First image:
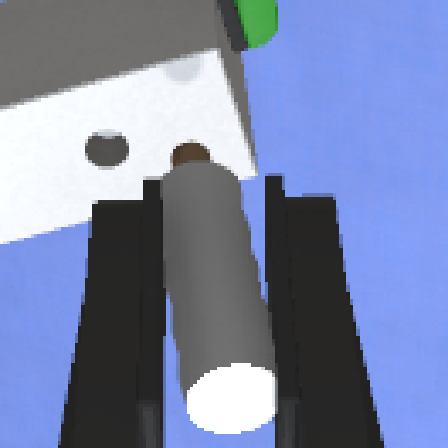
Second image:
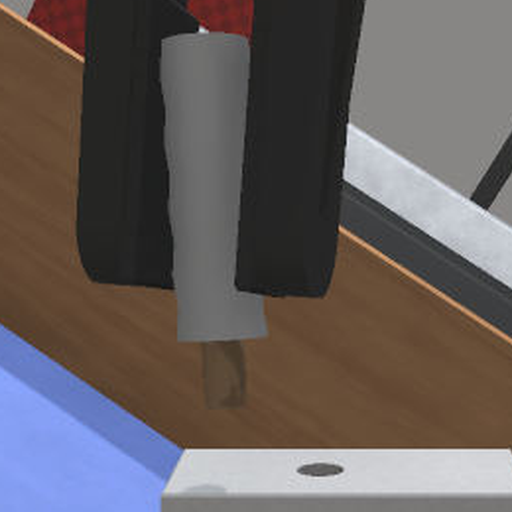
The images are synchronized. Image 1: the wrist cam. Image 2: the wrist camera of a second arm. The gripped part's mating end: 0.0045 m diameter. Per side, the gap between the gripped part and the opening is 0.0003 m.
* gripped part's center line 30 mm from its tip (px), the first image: (224, 343)
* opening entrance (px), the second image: (320, 469)
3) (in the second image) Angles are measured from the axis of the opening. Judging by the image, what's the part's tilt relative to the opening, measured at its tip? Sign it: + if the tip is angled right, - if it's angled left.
2°
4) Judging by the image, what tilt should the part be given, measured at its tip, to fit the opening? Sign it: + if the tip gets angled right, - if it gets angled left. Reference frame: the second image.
-2°
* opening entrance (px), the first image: (106, 149)
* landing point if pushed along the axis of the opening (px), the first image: (188, 126)
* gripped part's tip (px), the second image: (226, 407)
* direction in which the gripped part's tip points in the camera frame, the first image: [-0.15, -0.63, 0.76]
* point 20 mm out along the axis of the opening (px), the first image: (102, 246)
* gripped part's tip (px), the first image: (190, 157)
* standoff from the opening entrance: 6.8 mm
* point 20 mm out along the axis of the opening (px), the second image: (319, 281)
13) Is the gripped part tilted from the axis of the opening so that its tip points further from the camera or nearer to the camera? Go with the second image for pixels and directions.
nearer
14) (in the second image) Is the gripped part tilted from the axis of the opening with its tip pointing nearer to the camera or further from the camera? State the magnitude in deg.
nearer, 7°
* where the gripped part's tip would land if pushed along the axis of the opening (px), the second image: (227, 469)
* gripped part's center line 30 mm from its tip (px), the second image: (209, 115)
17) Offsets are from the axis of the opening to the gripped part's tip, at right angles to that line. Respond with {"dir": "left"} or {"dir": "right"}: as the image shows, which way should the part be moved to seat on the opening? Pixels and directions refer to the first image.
{"dir": "left"}
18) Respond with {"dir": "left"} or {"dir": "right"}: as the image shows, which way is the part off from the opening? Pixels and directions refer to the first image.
{"dir": "right"}
